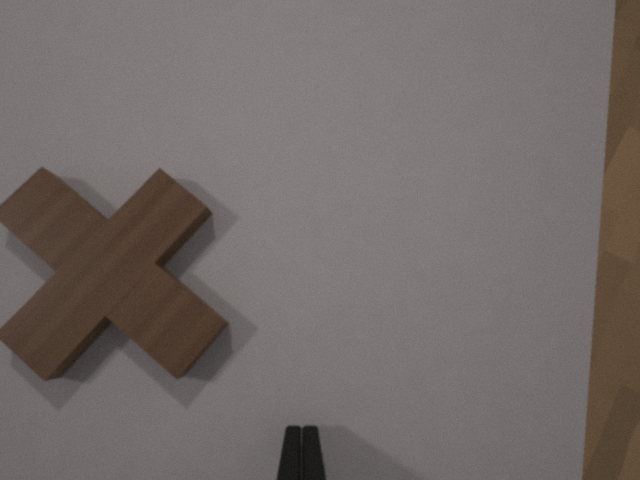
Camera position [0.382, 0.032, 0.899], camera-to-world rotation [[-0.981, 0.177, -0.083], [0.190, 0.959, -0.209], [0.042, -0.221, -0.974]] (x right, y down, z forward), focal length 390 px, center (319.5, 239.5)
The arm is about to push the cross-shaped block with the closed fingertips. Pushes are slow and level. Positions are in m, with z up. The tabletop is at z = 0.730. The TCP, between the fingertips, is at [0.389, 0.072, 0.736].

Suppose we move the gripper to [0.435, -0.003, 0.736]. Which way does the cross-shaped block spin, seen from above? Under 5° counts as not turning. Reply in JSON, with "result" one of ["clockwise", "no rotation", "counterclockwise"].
{"result": "counterclockwise"}

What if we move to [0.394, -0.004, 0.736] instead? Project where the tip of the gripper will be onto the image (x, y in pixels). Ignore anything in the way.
[259, 248]
